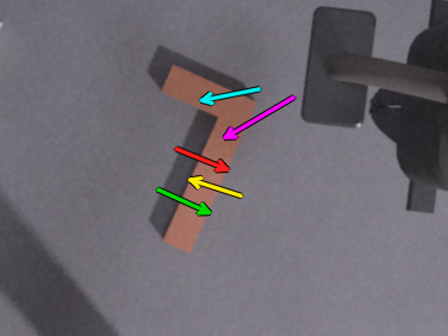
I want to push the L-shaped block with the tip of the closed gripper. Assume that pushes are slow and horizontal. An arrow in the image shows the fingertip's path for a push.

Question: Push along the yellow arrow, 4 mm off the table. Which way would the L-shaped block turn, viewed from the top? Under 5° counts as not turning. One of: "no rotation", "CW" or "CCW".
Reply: CW
